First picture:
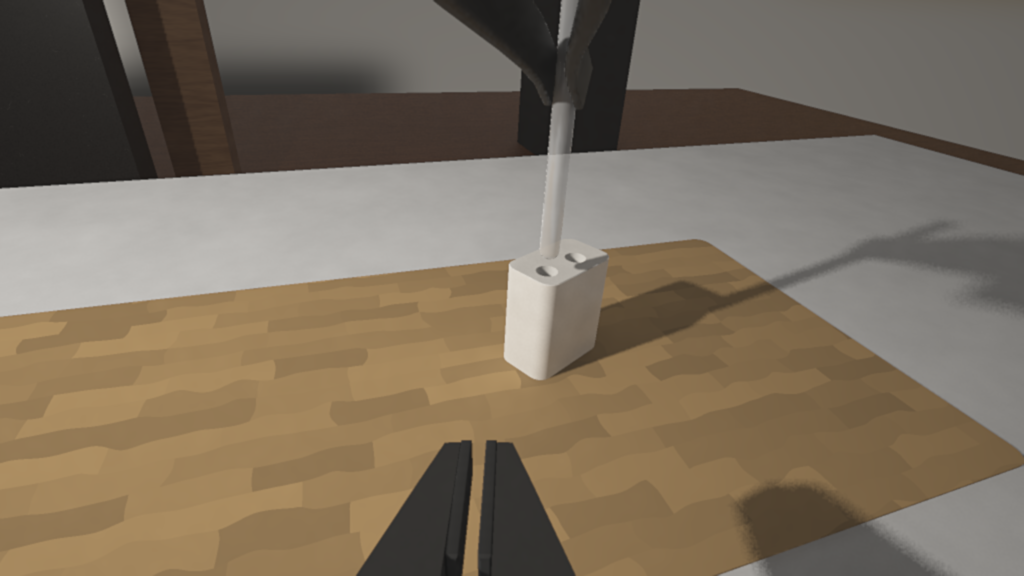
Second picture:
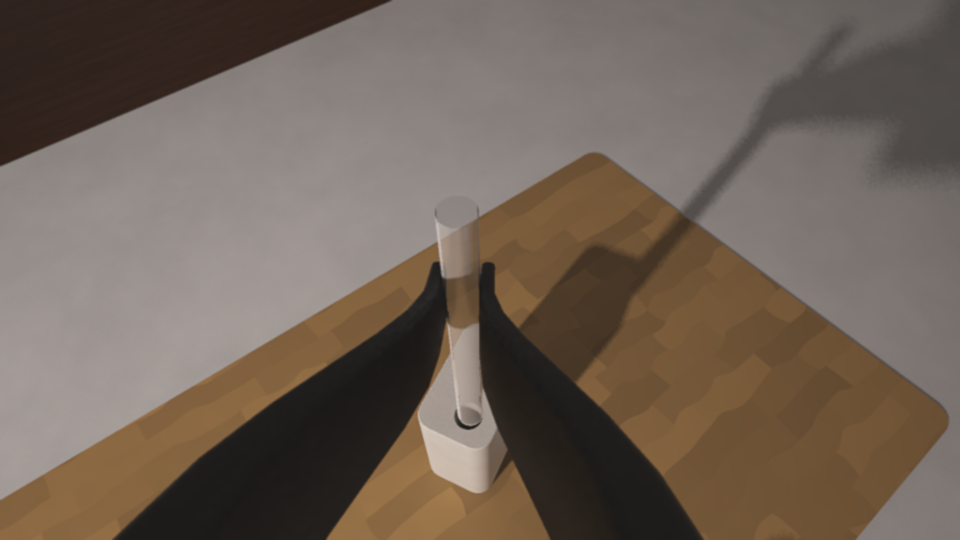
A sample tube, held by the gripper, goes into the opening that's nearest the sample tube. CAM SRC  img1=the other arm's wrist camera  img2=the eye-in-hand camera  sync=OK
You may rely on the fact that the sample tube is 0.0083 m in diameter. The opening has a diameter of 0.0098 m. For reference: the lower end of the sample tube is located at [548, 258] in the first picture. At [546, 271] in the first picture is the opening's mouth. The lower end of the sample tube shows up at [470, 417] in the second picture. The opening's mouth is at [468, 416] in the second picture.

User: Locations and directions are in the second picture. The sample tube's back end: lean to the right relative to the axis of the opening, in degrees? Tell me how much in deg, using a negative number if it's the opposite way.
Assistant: 0
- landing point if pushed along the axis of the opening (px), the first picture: [547, 275]
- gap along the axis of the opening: 0.8 cm

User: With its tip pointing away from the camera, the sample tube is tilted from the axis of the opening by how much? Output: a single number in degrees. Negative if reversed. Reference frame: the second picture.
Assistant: 0
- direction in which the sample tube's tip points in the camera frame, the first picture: [-0.05, 0.86, 0.51]
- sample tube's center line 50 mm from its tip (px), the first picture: [560, 137]
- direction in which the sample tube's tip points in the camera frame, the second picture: [0.01, 0.60, 0.80]
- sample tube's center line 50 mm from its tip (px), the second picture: [465, 341]
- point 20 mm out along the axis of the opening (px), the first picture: [551, 228]

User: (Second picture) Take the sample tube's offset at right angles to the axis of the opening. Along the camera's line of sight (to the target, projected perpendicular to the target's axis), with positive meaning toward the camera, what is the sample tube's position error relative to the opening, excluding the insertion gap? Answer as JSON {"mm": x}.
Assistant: {"mm": 4}

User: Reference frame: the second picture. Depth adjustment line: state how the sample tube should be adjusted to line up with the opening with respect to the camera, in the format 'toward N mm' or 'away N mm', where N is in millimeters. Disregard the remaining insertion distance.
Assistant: away 4 mm

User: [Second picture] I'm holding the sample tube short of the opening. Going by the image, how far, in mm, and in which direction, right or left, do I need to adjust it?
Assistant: 1 mm, left
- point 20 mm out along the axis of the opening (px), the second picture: [466, 391]
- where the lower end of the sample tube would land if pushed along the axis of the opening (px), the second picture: [471, 426]
